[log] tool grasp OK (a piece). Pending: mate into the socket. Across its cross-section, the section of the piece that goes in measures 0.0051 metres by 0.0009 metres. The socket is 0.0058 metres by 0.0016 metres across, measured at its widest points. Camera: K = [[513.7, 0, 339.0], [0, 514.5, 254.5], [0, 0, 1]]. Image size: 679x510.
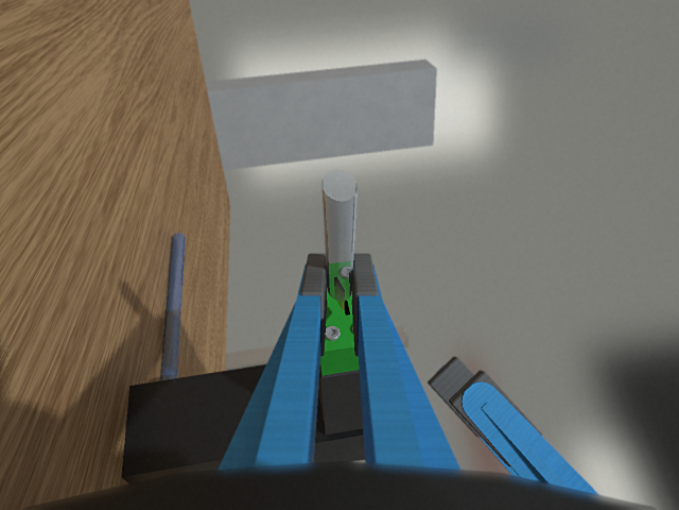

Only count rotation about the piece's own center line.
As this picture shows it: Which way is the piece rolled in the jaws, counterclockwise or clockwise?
counterclockwise
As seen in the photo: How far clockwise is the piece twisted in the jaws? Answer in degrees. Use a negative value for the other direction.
-27.1
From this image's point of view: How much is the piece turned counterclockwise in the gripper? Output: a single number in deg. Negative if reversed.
+27.1
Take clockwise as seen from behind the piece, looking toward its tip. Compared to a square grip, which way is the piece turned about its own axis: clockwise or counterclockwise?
counterclockwise
